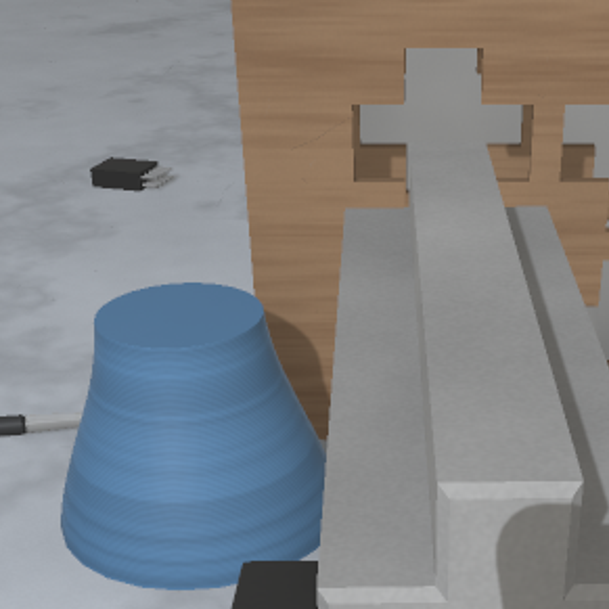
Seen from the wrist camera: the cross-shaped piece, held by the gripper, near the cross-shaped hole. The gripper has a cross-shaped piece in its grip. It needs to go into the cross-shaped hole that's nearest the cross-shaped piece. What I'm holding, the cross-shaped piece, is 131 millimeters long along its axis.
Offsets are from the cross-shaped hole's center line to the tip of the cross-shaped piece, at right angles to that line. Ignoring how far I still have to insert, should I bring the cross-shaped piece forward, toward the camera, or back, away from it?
I should bring it forward.
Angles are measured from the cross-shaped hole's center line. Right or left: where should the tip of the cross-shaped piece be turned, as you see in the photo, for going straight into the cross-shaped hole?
right
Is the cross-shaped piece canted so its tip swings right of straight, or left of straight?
Left
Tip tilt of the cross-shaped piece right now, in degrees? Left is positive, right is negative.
+2°
